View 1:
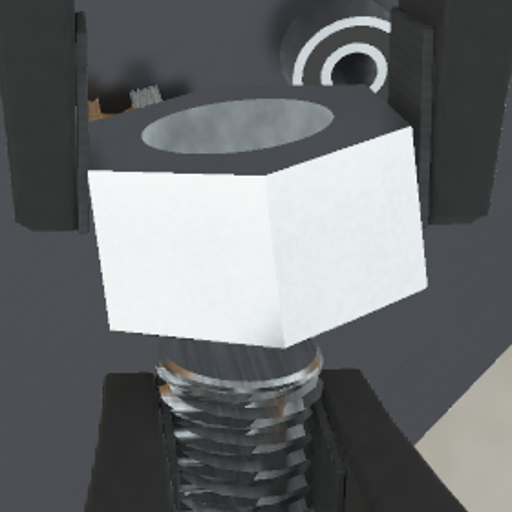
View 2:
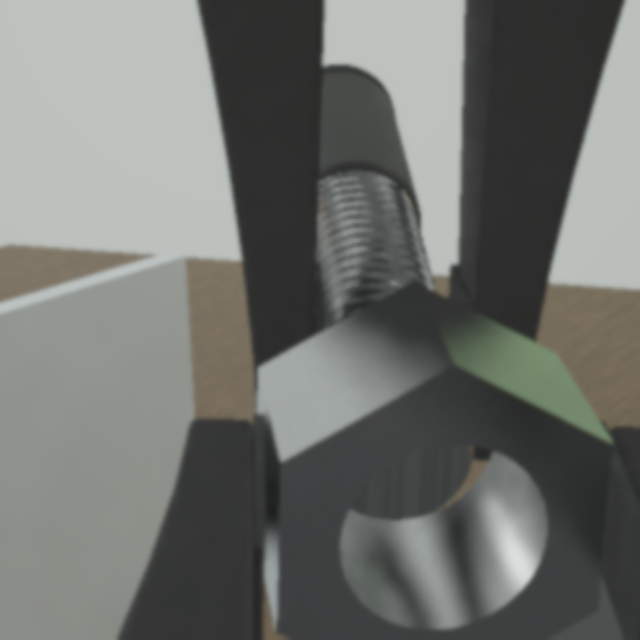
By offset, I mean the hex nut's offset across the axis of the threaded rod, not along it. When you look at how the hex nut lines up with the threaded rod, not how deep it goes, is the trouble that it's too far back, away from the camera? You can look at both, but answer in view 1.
No

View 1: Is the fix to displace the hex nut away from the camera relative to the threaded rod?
Yes

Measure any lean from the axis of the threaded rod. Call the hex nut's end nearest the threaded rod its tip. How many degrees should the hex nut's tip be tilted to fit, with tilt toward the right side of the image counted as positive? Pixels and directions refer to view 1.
-7°

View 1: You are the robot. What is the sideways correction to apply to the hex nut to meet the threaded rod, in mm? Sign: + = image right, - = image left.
-1.7 mm

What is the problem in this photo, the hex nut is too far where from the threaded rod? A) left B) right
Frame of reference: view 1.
B

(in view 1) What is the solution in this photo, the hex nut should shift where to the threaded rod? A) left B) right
A
